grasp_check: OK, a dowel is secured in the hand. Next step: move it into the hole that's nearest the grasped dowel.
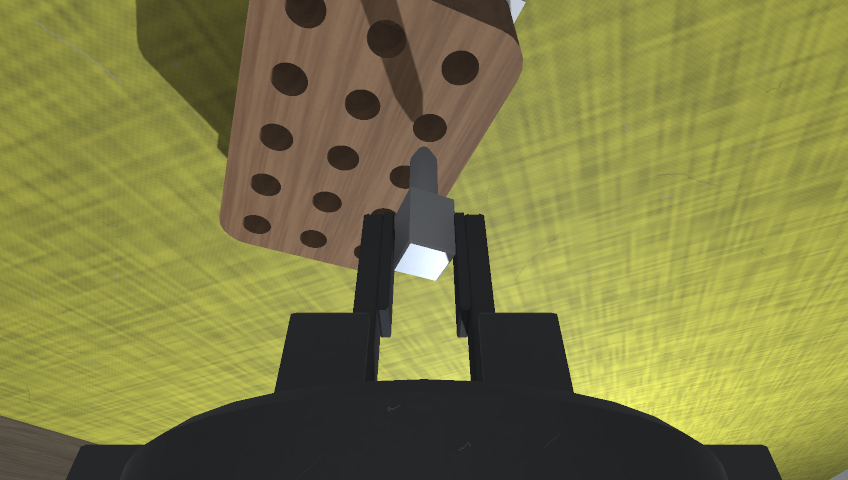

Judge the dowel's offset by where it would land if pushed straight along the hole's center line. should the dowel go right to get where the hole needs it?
yes

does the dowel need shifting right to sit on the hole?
yes

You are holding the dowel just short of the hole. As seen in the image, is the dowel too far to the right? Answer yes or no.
No

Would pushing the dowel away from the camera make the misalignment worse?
Yes
